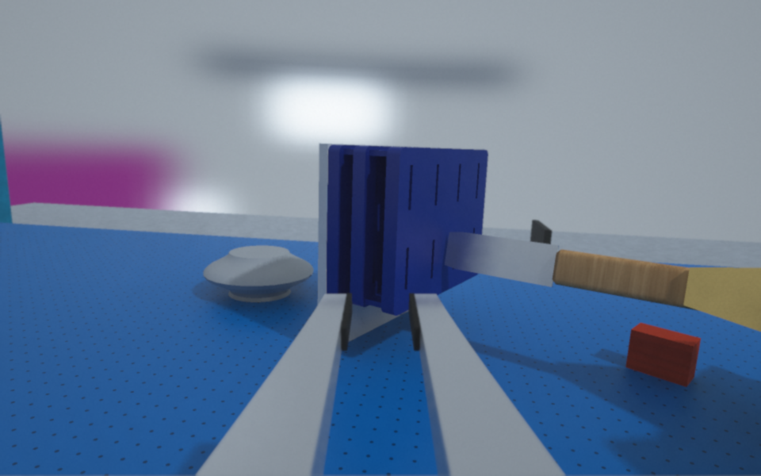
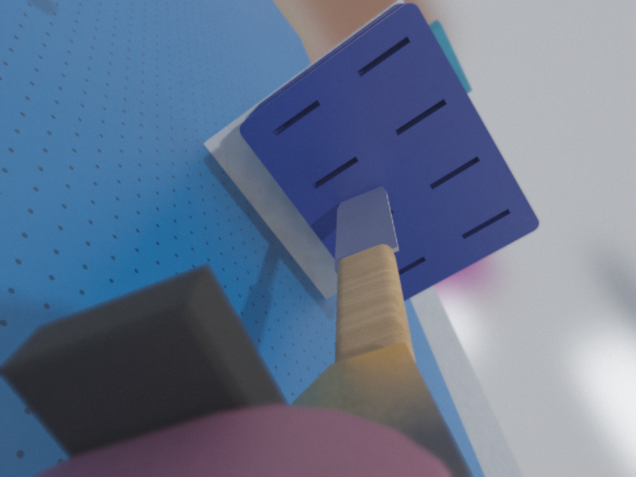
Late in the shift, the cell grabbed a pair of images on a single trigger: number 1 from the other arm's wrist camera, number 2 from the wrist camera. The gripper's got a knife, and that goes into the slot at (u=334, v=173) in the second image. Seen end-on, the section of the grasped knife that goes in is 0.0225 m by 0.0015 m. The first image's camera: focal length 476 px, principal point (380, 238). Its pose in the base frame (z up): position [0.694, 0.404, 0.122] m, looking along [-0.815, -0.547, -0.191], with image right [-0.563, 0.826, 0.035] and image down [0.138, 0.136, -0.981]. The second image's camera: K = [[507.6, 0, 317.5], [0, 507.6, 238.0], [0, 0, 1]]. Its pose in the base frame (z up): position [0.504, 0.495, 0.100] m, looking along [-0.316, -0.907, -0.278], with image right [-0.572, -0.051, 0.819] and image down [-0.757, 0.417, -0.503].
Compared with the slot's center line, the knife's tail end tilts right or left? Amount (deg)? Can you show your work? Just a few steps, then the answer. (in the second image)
Tip at (361, 195)
50 mm back along its center line: (365, 242)
If it were straight, that would be at (365, 242)
The difference has a component of 0.0 px right
At about 2.8 px/mm, that's 0.0 / 2.8 = 0.0 mm
Its tail end leans asin(0.0 / 50) = 0° that way
So: 0°
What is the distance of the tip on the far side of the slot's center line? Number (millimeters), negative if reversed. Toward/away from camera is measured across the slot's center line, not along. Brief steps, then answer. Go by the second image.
The second image: tip at (361, 195), slot at (334, 173)
The first image: tip at (447, 248), slot at (432, 259)
Let g be the gap along the axis, d the offset away from the second image's camera, and s the offset to the right in the second image
s ≈ 11.7 mm
In the second image it looks 8.9 mm out along the axis: 0.3 g + 0.95 d - 0.08 s = 8.9
In the first image it looks 7.5 mm out along the axis: 0.89 g + 0.43 d + 0.14 s = 7.5
Solving: g = 1.9 mm, d = 9.8 mm
So: 9.8
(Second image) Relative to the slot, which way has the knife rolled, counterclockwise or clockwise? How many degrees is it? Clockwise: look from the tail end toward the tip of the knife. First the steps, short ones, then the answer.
Across its tip, its midline runs from (341, 203) to (382, 186)
Matched to the slot, that would run from (343, 206) to (380, 183)
So it's rolled about 11° clockwise
So: clockwise, 11°
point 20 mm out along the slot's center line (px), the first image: (464, 265)
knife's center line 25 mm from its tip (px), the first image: (486, 254)
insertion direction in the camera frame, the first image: [-0.83, -0.14, 0.55]
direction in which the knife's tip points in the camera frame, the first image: [-0.83, -0.14, 0.55]
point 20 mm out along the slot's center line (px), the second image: (333, 187)
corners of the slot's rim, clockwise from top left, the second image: (311, 185), (355, 156), (358, 161), (314, 189)
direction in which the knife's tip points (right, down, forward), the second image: [0.05, -0.42, 0.91]
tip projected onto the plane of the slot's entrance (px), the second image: (361, 193)
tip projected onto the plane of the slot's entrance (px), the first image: (444, 248)
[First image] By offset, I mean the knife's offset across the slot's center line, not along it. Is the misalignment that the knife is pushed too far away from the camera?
Yes
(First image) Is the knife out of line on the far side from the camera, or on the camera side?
On the far side from the camera, 13.1 mm.
